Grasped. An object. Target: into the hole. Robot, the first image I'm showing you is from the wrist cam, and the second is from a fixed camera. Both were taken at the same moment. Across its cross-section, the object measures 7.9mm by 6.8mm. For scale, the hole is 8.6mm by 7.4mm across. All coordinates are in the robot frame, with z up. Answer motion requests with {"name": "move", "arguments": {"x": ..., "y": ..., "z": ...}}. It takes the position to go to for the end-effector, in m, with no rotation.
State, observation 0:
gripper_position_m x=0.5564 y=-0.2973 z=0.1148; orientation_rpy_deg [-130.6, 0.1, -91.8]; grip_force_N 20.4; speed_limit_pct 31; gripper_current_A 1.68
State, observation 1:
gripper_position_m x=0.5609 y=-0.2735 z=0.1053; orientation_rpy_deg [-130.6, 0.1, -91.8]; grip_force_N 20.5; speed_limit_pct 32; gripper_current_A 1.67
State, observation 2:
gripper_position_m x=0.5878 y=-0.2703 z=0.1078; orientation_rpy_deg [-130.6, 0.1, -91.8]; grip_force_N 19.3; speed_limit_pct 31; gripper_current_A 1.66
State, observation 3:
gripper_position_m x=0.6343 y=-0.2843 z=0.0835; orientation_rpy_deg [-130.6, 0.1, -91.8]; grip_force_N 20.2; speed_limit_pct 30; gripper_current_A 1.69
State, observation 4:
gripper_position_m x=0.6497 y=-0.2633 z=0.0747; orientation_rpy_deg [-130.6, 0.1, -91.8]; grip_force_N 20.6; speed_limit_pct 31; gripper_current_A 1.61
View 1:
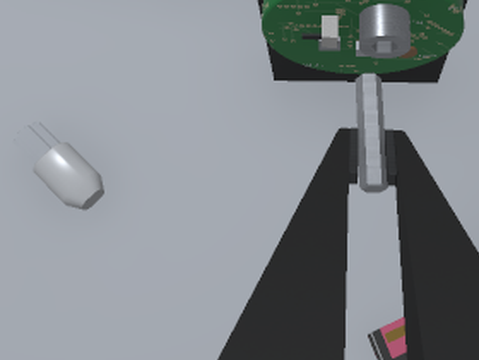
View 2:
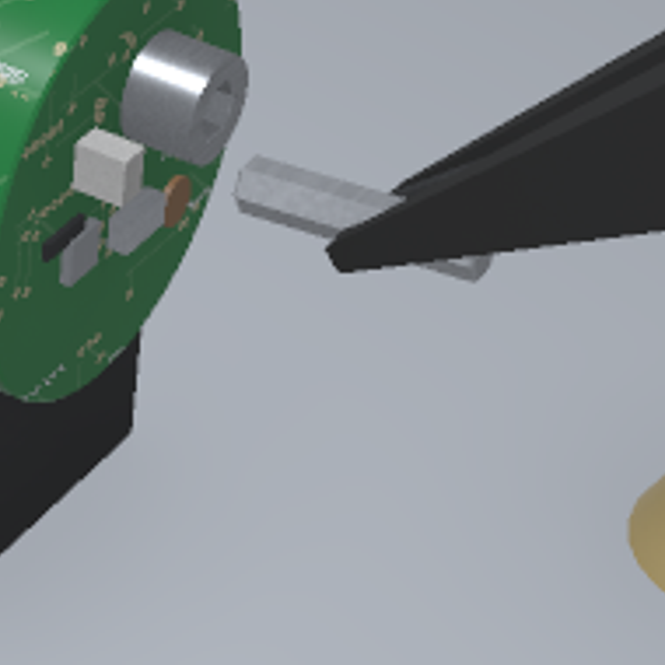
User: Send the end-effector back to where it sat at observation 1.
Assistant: {"name": "move", "arguments": {"x": 0.5609, "y": -0.2735, "z": 0.1053}}
